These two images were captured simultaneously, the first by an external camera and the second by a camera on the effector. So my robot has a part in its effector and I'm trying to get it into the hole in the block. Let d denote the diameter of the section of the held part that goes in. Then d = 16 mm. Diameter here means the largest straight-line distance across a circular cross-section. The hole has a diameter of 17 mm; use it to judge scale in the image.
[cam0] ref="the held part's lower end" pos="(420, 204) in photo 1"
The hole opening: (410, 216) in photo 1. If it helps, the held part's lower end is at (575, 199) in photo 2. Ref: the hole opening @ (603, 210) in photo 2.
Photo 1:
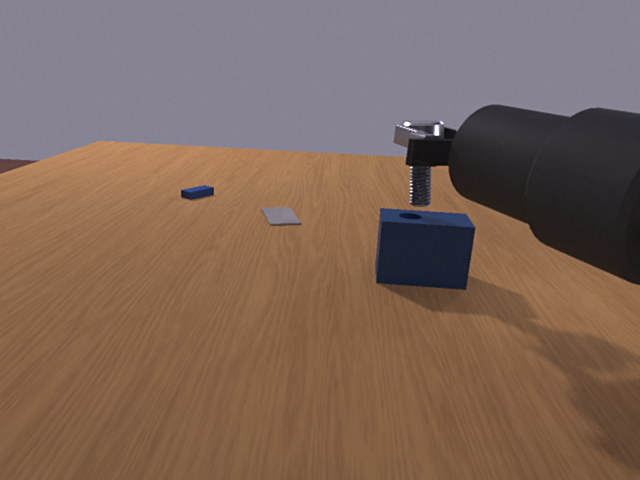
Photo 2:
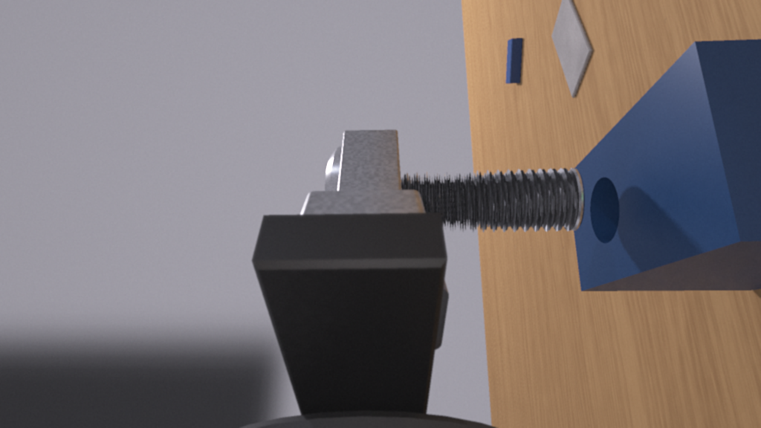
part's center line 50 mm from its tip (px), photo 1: (421, 135)
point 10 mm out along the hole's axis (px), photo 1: (411, 203)
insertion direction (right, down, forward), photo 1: [-0.05, 0.95, 0.32]
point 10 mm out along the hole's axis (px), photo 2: (564, 210)
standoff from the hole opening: 9 mm
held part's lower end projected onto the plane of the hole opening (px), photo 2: (613, 198)
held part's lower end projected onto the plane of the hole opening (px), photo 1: (418, 216)
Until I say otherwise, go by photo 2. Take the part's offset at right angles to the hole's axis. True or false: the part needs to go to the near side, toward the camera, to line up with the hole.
False
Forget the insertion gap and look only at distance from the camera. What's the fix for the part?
Move it away from the camera.
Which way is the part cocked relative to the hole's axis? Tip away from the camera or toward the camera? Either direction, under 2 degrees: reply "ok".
toward
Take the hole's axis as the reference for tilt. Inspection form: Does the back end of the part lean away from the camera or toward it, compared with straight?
The back end leans 4.9° away from the camera.
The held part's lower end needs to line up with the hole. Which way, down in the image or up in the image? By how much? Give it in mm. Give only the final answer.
down, 3 mm
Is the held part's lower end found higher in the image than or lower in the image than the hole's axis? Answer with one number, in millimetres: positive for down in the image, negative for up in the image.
-3
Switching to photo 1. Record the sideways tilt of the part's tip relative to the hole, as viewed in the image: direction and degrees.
Right, 4.9°
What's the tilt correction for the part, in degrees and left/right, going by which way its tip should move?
4.9° left
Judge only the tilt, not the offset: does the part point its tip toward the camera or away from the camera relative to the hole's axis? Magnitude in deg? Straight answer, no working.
toward, 0.7 degrees
